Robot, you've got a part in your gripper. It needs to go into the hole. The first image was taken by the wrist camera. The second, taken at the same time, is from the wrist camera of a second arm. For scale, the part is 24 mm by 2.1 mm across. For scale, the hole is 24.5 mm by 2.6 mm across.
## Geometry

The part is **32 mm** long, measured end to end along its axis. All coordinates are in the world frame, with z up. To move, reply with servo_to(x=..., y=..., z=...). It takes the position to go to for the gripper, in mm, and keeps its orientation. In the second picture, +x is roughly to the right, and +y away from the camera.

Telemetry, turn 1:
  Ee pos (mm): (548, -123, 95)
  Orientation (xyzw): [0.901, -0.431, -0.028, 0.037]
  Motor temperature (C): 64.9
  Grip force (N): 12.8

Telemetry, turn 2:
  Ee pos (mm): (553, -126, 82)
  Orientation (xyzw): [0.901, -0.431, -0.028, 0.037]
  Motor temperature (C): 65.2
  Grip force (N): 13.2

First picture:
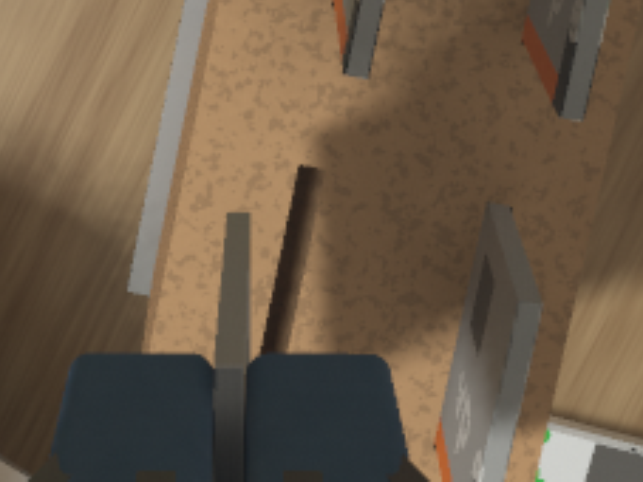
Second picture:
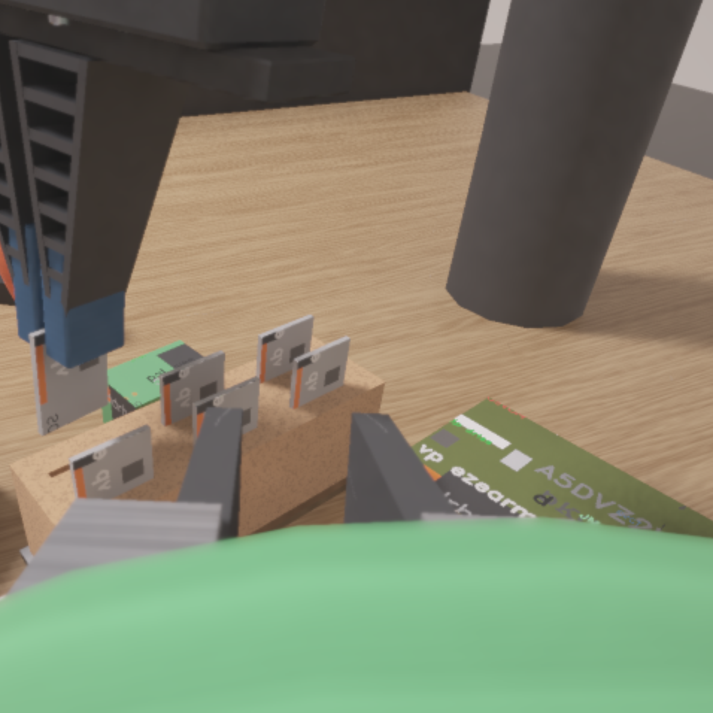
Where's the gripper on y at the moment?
-126
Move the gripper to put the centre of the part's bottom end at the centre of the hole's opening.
servo_to(x=555, y=-130, z=69)
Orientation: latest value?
[0.901, -0.431, -0.028, 0.037]
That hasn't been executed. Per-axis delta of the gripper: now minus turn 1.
(5, -3, -13)
